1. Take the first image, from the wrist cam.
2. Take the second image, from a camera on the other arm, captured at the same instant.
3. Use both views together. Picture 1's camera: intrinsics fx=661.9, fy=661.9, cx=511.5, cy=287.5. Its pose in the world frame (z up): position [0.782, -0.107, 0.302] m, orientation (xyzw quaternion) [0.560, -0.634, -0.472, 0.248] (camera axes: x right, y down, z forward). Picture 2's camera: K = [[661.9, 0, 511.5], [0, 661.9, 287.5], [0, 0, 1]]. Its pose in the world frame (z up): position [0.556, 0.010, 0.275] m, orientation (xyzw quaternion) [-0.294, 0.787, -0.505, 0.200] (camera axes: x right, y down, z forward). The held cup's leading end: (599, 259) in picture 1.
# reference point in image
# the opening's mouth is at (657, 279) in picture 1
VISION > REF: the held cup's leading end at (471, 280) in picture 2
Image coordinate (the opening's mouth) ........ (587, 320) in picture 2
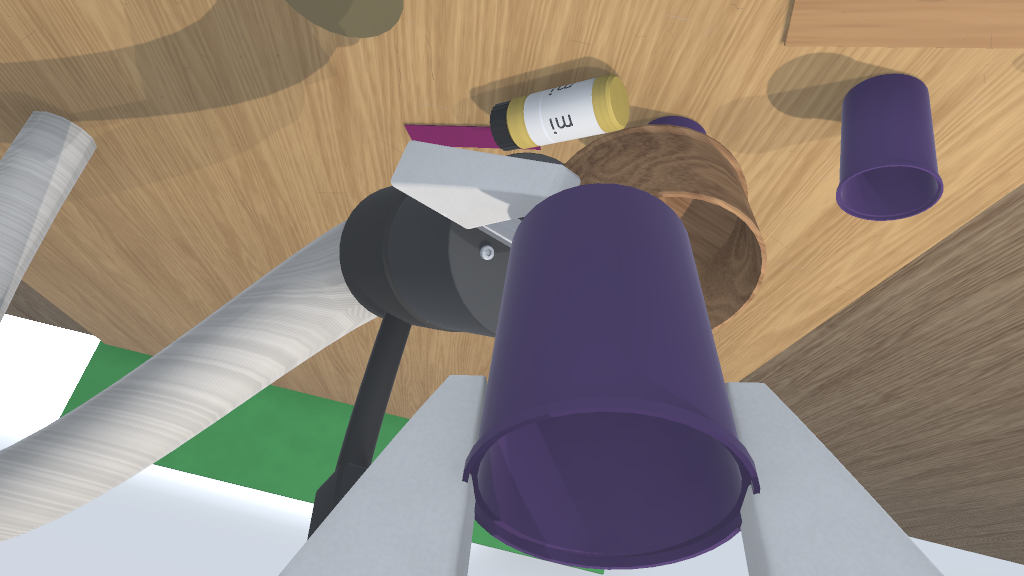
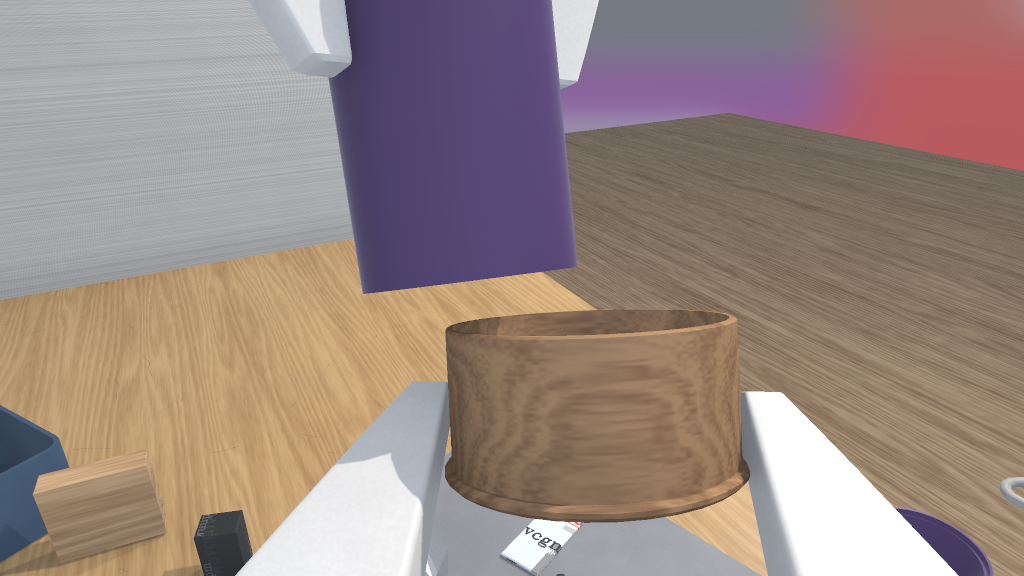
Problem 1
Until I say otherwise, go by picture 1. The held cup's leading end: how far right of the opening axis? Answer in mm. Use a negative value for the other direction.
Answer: -13.5

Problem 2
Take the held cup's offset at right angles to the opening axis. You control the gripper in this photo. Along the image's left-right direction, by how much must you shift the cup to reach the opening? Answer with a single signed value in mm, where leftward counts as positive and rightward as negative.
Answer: -13.5 mm

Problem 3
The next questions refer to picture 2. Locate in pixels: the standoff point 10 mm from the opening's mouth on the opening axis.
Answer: (585, 270)

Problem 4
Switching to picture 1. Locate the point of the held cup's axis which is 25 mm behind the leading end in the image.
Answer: (601, 332)

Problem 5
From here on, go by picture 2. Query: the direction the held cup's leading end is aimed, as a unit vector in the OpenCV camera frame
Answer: [0.13, 0.99, 0.03]

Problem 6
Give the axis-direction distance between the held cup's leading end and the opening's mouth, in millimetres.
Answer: 9.1

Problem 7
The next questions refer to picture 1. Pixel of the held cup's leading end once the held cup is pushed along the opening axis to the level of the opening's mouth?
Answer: (596, 235)

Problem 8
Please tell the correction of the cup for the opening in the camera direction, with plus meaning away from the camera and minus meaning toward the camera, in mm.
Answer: +18.5 mm

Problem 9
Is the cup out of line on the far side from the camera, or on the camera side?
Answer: On the camera side, 18.5 mm.

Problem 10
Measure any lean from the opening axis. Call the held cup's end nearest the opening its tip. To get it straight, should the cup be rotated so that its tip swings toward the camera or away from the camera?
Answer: Toward the camera

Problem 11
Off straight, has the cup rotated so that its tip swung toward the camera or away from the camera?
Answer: Away from the camera

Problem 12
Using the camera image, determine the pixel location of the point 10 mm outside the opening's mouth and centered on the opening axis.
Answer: (662, 305)

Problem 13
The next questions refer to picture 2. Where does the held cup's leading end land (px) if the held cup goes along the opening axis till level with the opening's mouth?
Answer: (473, 325)

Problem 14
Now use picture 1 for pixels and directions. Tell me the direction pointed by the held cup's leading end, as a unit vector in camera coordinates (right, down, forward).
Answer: [0.08, -0.66, 0.75]

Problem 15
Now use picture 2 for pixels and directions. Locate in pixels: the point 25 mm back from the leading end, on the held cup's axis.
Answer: (455, 156)

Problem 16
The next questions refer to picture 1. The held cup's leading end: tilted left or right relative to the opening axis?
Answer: right

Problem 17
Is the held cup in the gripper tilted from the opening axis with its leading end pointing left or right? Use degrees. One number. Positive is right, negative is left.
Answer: 2.6
